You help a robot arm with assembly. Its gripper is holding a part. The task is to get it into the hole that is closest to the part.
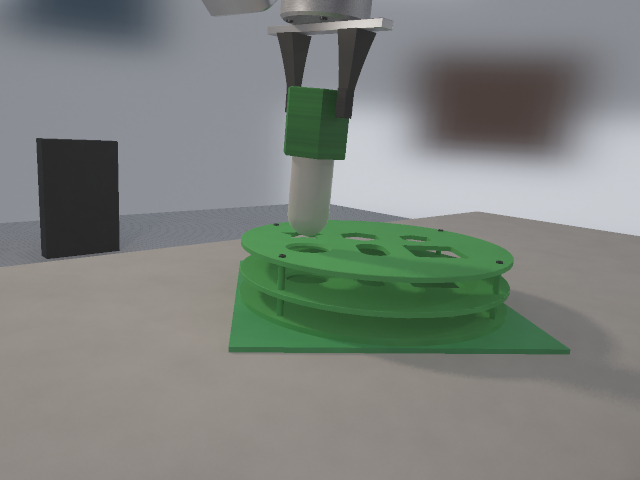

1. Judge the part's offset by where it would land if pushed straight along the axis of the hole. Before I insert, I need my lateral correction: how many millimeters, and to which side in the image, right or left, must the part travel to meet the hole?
2.2 mm, right
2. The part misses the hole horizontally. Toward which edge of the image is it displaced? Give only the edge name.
left
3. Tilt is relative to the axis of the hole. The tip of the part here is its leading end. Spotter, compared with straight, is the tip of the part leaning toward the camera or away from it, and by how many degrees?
Away from the camera, 2°
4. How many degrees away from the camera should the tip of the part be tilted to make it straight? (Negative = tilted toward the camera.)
-2°
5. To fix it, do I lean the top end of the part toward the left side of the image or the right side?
Left side
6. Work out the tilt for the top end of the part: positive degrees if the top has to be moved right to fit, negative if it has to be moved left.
-2°
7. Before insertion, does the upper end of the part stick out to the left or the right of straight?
right
